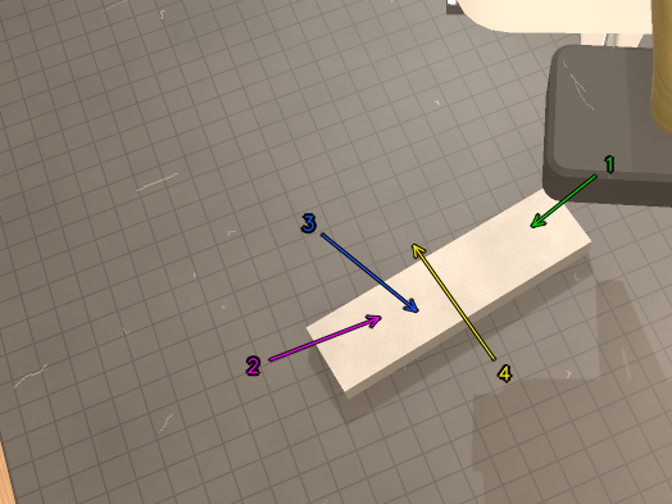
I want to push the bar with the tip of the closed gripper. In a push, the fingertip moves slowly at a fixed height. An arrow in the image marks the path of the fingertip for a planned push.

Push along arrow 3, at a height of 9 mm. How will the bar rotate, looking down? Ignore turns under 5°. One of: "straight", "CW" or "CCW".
CCW
